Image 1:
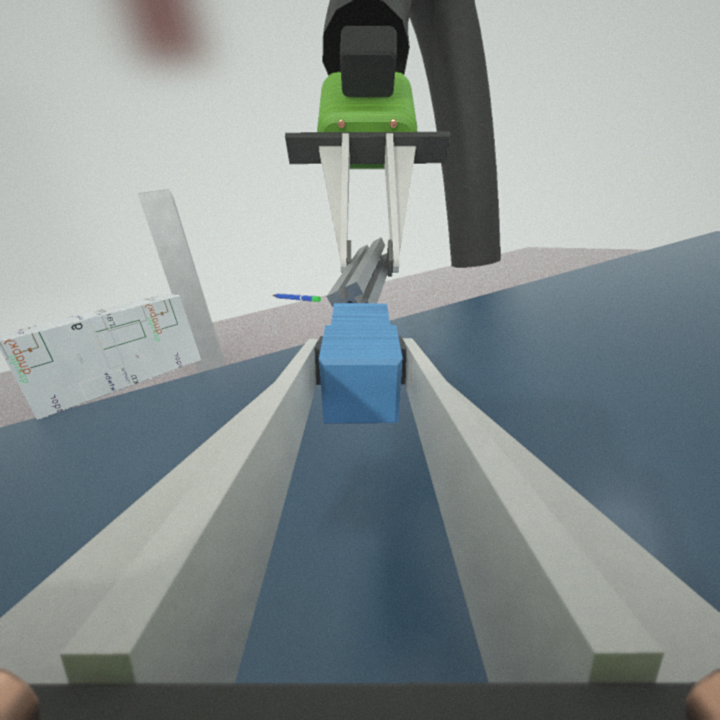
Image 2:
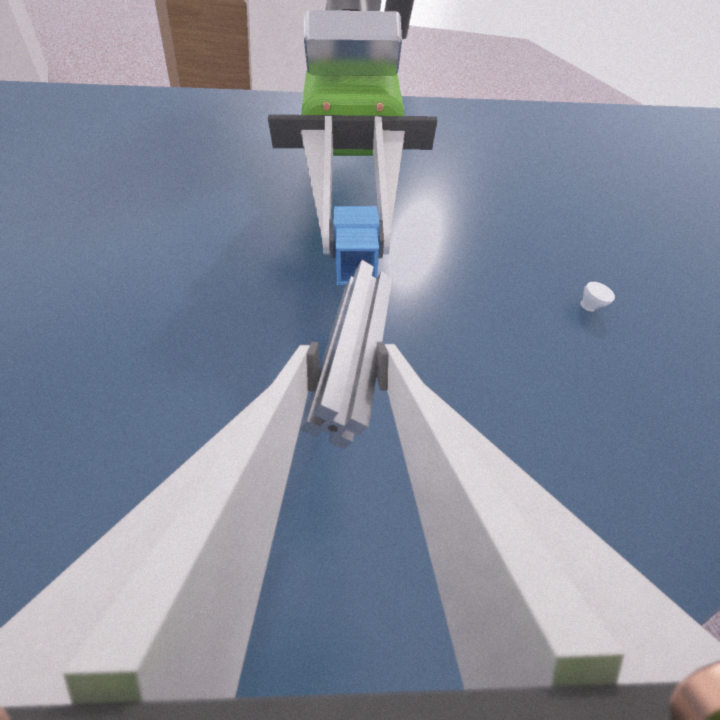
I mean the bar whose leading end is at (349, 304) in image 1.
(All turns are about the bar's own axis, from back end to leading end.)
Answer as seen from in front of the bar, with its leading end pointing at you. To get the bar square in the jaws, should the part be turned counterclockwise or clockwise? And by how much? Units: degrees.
Clockwise, 29°

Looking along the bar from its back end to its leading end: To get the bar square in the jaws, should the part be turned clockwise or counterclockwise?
Counterclockwise
